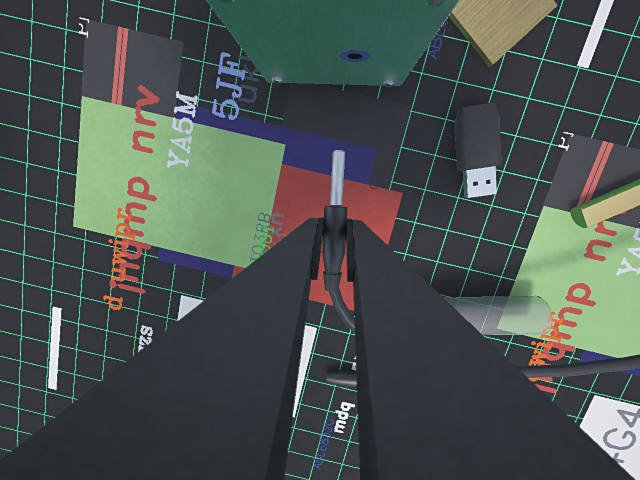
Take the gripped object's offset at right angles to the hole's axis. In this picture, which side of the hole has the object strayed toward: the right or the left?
It has strayed toward the left.

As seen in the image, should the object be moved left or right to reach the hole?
Right

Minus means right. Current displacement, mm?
3.4 mm

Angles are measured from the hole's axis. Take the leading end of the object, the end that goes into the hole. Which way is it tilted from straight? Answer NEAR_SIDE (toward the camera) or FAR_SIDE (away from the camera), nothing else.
FAR_SIDE

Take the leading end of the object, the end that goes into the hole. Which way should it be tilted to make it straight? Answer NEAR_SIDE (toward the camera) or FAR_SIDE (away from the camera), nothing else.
NEAR_SIDE
